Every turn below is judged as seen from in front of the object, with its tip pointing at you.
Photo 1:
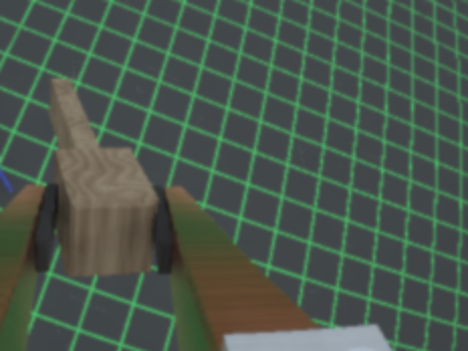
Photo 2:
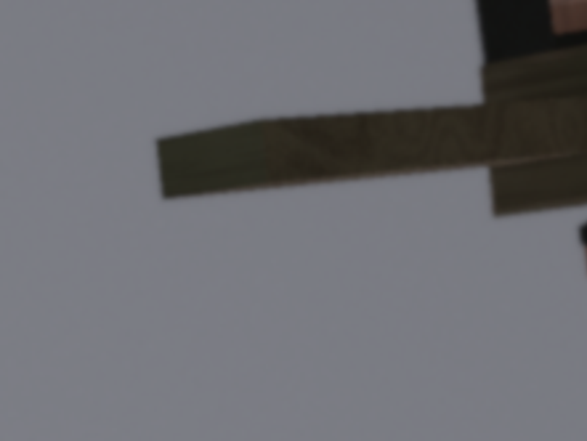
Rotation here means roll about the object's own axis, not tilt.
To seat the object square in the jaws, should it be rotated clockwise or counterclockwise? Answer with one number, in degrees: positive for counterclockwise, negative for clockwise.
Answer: -3
